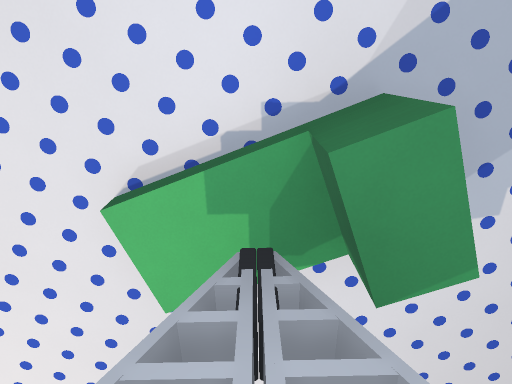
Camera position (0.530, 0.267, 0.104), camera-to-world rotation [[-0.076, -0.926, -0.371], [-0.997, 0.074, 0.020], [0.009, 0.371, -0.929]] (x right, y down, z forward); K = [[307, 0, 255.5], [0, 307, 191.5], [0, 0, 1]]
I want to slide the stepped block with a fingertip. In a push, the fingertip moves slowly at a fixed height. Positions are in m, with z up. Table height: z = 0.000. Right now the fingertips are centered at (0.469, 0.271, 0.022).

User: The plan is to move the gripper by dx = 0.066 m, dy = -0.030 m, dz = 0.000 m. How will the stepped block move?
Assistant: It slides, and turns clockwise by about 20° (seen from above).
